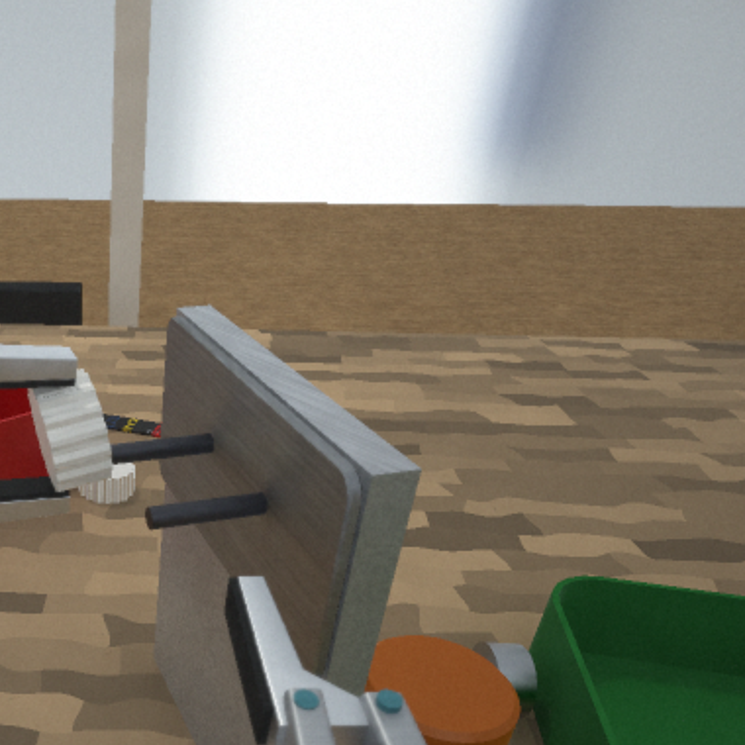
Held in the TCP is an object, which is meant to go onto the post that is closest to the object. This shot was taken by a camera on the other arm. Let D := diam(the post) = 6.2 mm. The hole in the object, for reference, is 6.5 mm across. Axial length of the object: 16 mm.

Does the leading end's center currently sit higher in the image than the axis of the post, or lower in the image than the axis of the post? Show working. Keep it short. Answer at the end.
Leading end at (95, 424), post at (110, 454)
Gap along the axis ≈ 4.3 mm
Pushed straight on, it lands at (110, 422)
Its miss has a component of 31.9 px up in the image
Scale that way ≈ 3.35 px/mm
Offset = 31.9 / 3.35 = 9.5 mm
Final answer: higher
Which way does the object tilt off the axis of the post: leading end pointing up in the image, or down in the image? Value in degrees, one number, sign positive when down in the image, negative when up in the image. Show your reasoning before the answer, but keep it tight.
Leading end at (95, 424)
10 mm back along its center line: (63, 432)
If it were straight, that would be at (62, 427)
The difference has a component of 5.0 px down in the image
At about 3.43 px/mm, that's 5.0 / 3.43 = 1.5 mm
Its back end leans asin(1.5 / 10) = 9° that way, so its leading end points up in the image
Final answer: -9
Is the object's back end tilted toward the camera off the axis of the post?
no
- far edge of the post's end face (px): (107, 454)
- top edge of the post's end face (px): (108, 444)
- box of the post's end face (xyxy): [107, 444, 112, 464]
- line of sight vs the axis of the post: 75 deg
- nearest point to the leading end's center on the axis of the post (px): (96, 456)
